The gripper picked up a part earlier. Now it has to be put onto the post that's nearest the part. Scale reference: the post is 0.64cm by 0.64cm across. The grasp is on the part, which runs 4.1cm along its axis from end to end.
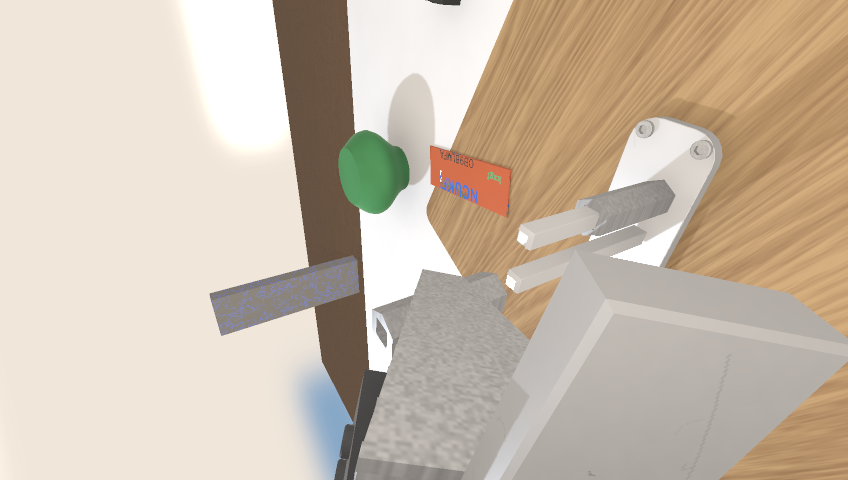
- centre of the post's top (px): (510, 282)
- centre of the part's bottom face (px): (493, 290)
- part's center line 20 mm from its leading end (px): (442, 310)
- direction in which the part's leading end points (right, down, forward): [0.85, -0.23, 0.47]
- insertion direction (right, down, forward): [0.85, -0.23, 0.47]
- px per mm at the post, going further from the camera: 1.9
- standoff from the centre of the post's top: 6.8 mm
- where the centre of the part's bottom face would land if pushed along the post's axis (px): (508, 284)

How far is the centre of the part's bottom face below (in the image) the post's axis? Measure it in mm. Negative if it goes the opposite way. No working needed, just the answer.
0.5

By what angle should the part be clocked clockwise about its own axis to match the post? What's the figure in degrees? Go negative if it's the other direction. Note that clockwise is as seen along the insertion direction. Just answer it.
1

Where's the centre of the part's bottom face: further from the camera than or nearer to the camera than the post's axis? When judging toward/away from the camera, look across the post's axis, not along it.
further

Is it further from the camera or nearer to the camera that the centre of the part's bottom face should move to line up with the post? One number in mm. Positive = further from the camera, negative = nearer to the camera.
-1.4
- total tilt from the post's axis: 0°
